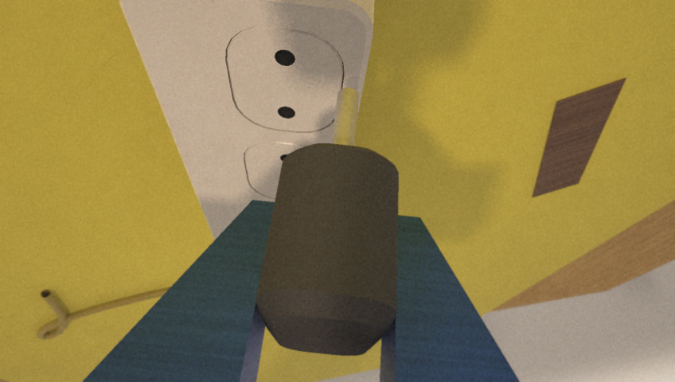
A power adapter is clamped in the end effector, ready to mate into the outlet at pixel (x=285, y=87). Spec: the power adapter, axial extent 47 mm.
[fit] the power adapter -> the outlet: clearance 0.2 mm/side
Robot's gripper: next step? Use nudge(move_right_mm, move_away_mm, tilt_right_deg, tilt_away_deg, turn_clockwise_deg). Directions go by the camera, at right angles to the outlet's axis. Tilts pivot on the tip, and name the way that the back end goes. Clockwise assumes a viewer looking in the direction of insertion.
nudge(-15.1, 6.8, 1, 0, 2)
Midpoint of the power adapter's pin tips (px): (345, 123)
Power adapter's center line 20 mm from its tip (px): (337, 200)
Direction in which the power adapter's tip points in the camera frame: [0.09, -0.85, 0.51]
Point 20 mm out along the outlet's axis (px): (273, 150)
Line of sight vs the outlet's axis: 46°
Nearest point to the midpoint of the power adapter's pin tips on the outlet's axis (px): (277, 132)
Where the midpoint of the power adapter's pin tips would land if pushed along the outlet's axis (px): (349, 76)
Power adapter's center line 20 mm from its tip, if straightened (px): (339, 200)
